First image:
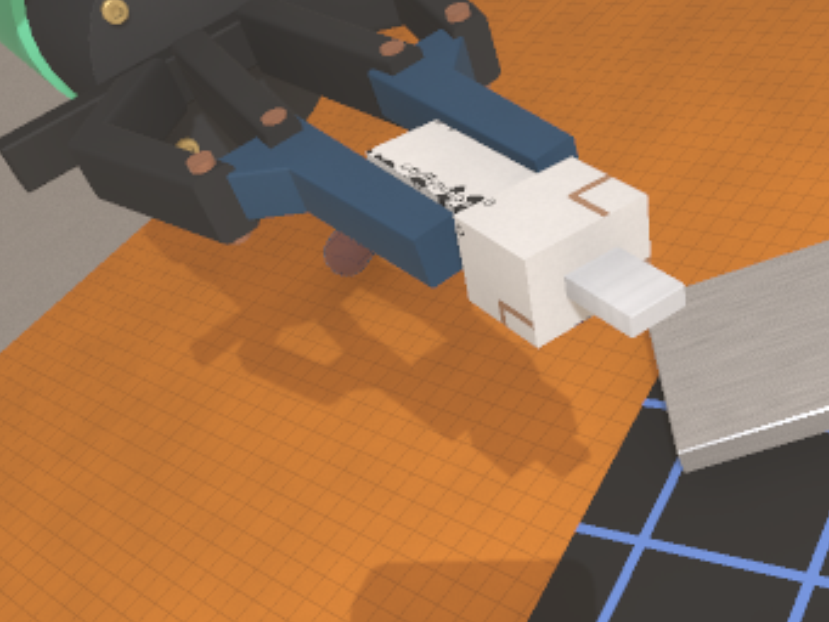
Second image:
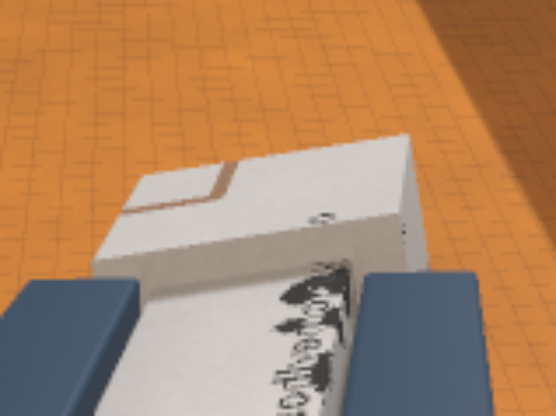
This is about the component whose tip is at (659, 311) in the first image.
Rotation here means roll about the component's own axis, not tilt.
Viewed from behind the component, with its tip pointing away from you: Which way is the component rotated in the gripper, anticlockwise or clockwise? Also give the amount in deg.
Anticlockwise, 7.8°
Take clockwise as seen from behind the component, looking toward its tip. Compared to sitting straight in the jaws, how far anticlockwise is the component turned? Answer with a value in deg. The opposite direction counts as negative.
7.8
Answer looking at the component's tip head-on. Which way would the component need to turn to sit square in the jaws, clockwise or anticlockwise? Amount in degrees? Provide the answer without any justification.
Anticlockwise, 7.8°
